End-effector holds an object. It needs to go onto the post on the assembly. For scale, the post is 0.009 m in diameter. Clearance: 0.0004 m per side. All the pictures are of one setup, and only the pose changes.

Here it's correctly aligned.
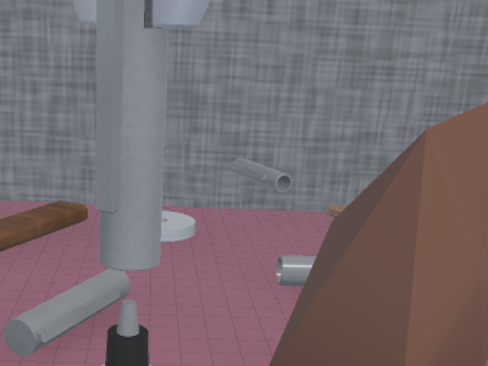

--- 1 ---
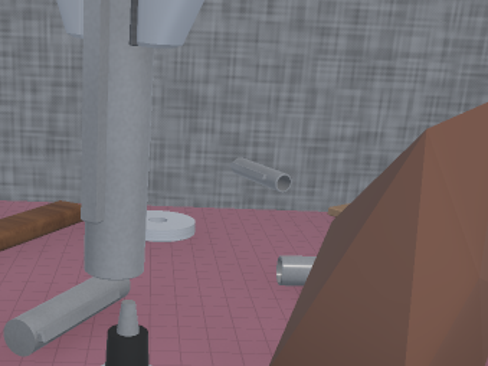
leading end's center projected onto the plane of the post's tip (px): (113,297)

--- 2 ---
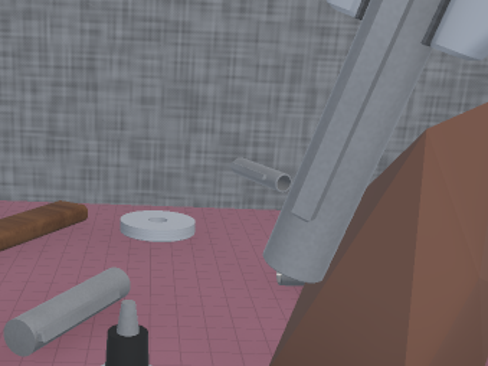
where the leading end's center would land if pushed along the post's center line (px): (286,322)

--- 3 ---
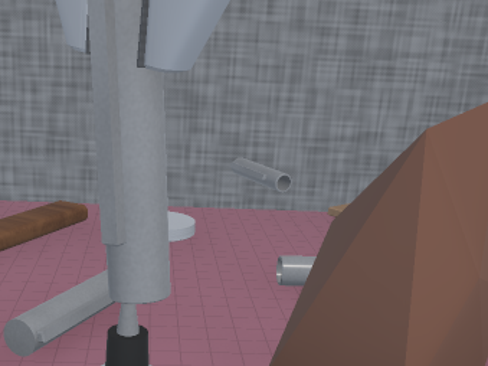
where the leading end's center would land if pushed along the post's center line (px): (139,310)

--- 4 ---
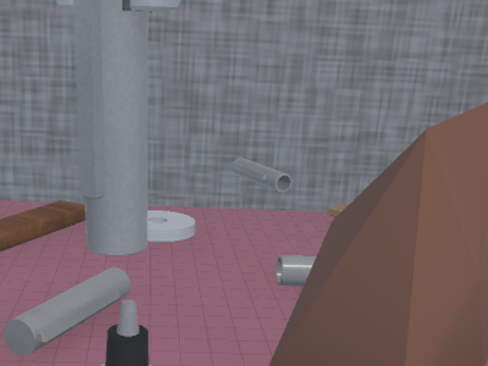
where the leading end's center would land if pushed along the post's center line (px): (116,298)
